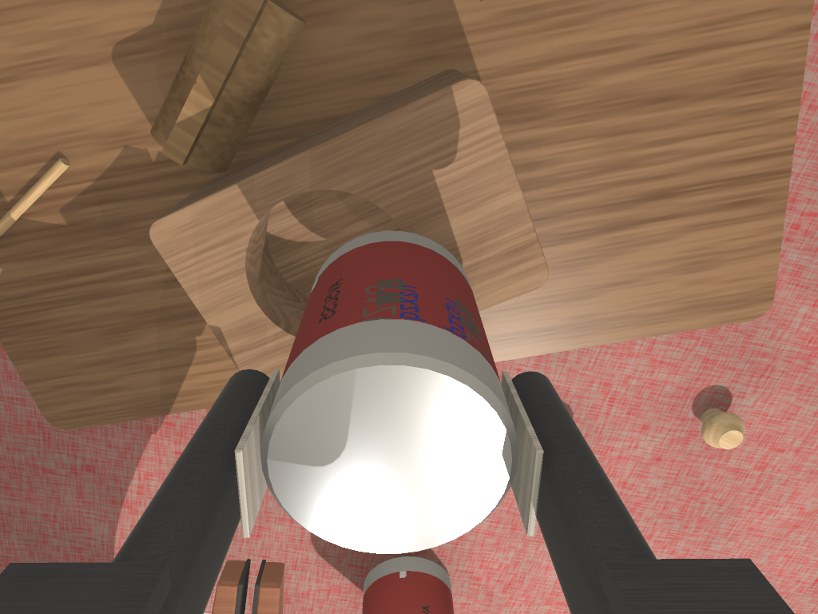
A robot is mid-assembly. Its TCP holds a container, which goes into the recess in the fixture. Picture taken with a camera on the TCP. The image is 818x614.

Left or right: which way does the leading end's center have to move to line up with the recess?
left
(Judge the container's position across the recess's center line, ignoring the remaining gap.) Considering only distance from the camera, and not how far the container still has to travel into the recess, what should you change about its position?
Move it closer to the camera
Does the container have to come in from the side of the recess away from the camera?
Yes
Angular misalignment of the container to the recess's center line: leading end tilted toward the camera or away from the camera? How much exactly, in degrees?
0.0°
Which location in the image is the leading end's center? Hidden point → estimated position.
(392, 306)
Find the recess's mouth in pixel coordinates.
(330, 272)
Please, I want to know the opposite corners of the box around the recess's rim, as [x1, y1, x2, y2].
[245, 189, 414, 345]
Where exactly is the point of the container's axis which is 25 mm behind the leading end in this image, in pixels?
(392, 338)
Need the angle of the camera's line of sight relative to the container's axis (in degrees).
26.1°
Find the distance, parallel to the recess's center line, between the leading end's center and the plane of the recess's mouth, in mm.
7.8 mm
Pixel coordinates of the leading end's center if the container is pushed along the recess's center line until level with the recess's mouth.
(392, 297)
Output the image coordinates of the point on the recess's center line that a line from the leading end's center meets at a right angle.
(328, 280)
